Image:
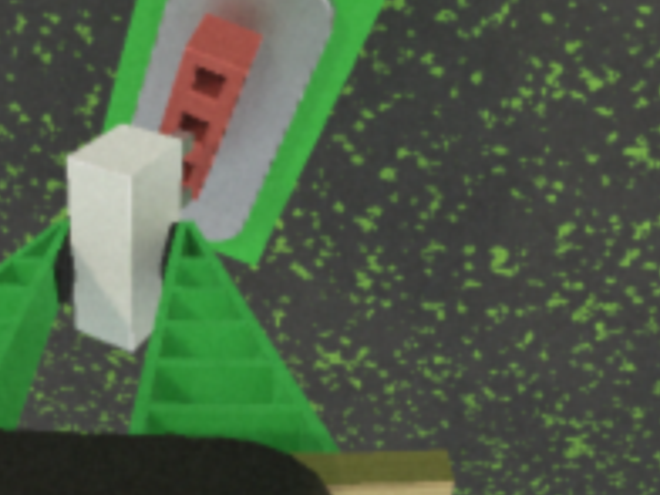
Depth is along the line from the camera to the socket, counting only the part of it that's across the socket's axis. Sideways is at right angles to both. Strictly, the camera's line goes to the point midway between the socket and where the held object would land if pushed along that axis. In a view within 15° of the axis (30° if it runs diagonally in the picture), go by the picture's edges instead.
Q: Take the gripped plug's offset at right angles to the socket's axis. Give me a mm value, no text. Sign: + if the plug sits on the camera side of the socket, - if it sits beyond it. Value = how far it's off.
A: -8.4

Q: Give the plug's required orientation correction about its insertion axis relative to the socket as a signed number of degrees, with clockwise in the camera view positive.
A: 17.9°

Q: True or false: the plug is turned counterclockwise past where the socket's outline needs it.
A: True

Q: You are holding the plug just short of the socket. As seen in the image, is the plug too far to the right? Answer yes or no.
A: Yes

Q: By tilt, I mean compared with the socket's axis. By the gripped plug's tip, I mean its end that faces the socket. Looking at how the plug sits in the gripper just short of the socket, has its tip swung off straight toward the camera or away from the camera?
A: Its tip has swung 5.9° away from the camera.

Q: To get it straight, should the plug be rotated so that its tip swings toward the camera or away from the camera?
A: Toward the camera

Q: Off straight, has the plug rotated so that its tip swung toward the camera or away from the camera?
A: Away from the camera

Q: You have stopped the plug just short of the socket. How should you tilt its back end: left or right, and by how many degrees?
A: Right, 17.1°

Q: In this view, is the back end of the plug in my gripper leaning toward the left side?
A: Yes

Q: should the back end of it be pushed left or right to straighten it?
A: right
